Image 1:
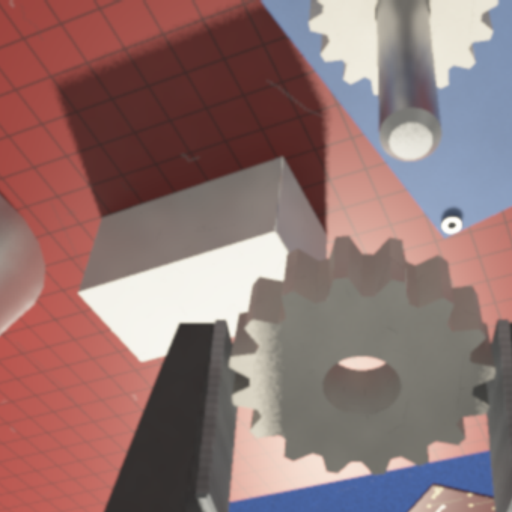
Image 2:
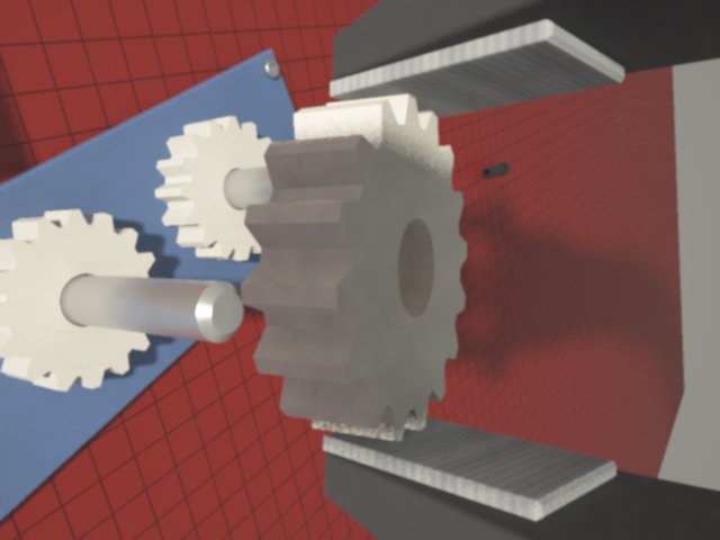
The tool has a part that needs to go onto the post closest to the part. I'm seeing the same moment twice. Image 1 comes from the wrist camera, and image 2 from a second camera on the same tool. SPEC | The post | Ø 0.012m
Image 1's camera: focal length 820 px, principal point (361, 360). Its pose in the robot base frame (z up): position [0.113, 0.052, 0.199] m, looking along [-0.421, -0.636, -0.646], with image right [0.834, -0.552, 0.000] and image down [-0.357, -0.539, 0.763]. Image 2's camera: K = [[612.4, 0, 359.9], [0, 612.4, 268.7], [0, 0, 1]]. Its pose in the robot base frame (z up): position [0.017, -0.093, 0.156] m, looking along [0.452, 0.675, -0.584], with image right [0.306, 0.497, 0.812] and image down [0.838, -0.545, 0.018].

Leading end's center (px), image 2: (338, 266)
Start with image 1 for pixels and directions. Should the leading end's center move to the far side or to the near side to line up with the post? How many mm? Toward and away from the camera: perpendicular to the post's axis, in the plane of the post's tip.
Near side, 14.1 mm
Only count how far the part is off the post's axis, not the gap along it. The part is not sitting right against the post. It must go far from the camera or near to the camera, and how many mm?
Near to the camera, by 14.1 mm.
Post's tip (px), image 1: (410, 141)
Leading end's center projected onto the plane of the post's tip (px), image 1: (361, 201)
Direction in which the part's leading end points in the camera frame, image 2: [-0.89, -0.02, 0.45]
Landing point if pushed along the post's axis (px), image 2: (165, 262)
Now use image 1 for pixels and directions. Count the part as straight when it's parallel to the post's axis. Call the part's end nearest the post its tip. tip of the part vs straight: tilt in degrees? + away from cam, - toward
+9°
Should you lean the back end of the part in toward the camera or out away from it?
away
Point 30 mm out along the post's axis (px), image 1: (417, 247)
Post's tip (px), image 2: (227, 312)
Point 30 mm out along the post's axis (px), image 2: (352, 323)
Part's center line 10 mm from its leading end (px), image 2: (406, 267)
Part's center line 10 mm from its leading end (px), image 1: (361, 380)
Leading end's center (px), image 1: (361, 341)
